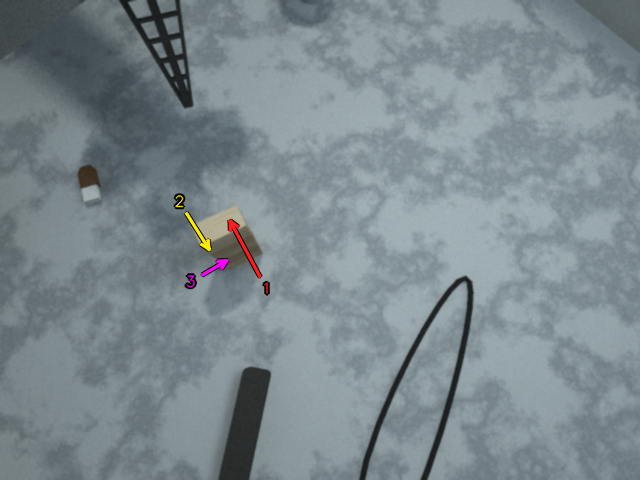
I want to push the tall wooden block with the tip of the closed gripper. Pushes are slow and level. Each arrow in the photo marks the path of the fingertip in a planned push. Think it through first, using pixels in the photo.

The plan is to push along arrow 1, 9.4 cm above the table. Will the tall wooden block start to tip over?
Center of mass: [232, 241]
Path: [259, 276] to [230, 221]
The push is 9.4 cm up, and the edge of the base is 1.1 cm past the center of mass.
Tipping takes table friction over about 0.1, and most tables have more.
Answer: Yes
